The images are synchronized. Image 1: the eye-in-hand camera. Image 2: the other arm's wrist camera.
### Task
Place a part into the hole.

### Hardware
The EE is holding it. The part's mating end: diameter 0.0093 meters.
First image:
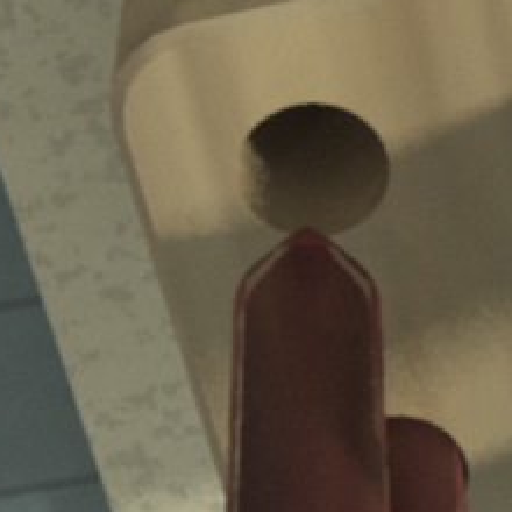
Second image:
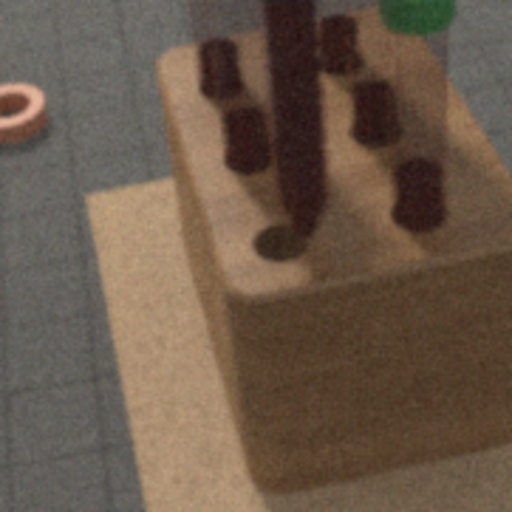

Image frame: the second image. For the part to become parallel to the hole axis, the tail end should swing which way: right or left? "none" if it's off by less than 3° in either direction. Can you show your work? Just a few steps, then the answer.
Leading end at (306, 237)
30 mm back along its center line: (295, 96)
If it were straight, that would be at (295, 96)
The difference has a component of 0.0 px right
At about 6.36 px/mm, that's 0.0 / 6.36 = 0.0 mm
Its tail end leans asin(0.0 / 30) = 0° that way
Answer: none
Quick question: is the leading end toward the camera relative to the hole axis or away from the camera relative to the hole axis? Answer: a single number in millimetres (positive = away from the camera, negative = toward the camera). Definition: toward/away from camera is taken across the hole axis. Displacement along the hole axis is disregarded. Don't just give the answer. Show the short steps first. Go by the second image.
The second image: leading end at (306, 237), hole at (281, 242)
The first image: leading end at (307, 241), hole at (313, 171)
Let g be the gap along the axis, d the offset away from the second image's camera, and s the offset to the right in the second image
s ≈ 4.5 mm
In the second image it looks 0.6 mm out along the axis: 0.74 g + 0.67 d - 0.01 s = 0.6
In the first image it looks -0.4 mm across the axis (right is positive): 1.0 d + 0.04 s = -0.4
Solving: g = 1.4 mm, d = -0.6 mm
Answer: -0.6
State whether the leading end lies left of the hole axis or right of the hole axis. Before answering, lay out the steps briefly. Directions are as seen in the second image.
Leading end at (306, 237), hole at (281, 242)
Gap along the axis ≈ 1.4 mm
Pushed straight in, it lands at (307, 243)
Its miss has a component of 26.1 px right
Scale that way ≈ 5.8 px/mm
Offset = 26.1 / 5.8 = 4.5 mm
Answer: right
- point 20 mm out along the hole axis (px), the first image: (313, 333)
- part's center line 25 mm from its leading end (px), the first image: (307, 457)
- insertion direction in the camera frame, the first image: [0.00, -0.48, 0.88]
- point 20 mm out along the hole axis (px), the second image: (272, 152)
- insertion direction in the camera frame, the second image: [0.12, 0.80, 0.59]
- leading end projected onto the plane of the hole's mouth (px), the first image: (307, 230)
